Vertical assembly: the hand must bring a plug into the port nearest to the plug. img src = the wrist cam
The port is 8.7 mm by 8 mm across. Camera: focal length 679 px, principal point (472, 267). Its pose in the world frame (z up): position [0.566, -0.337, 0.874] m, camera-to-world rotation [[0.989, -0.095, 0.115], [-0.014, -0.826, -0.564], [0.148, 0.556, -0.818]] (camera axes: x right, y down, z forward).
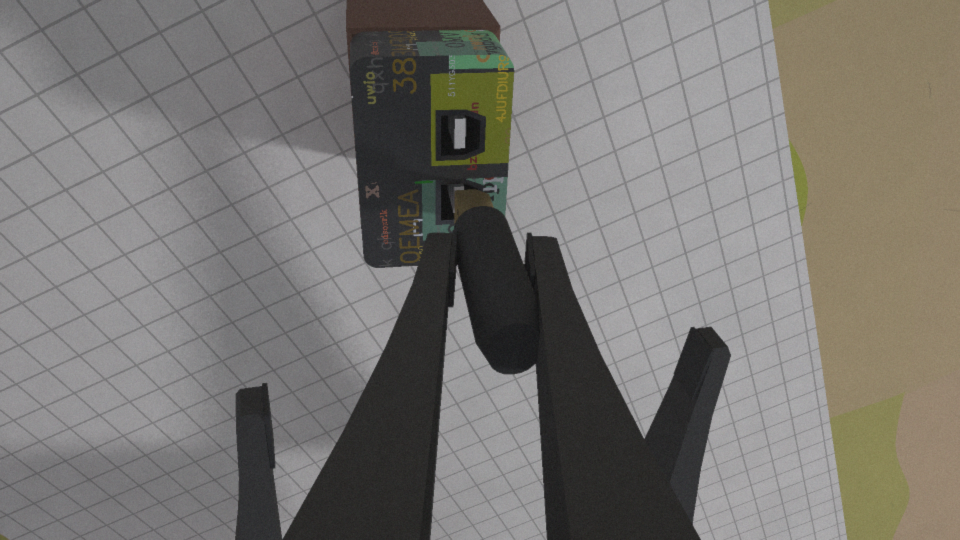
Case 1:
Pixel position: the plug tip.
(471, 205)
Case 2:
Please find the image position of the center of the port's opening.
(459, 201)
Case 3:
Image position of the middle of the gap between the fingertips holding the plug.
(491, 248)
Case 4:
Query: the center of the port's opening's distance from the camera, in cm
14.7 cm
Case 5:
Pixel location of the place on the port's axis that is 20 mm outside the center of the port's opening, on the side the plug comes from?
(473, 251)
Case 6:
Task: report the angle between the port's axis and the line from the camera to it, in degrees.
29.5 deg
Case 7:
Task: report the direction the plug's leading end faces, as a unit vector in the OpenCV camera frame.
[-0.15, -0.56, 0.82]
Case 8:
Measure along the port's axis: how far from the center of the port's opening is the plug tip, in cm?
0.24 cm
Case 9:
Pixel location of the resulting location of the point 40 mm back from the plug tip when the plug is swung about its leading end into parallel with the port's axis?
(506, 322)
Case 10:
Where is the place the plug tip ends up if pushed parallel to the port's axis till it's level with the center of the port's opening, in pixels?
(469, 200)
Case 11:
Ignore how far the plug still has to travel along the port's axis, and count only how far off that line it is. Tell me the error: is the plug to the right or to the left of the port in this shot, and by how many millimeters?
To the right, 2.2 millimeters
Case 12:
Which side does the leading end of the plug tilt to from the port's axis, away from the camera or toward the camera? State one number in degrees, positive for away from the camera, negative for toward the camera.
-0.2
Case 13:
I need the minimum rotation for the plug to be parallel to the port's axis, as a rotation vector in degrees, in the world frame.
[0, 0, 0]
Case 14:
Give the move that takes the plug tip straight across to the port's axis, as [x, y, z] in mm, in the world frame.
[-2.3, -0.1, 0.0]
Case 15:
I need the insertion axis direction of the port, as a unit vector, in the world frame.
[0.00, 0.00, -1.00]
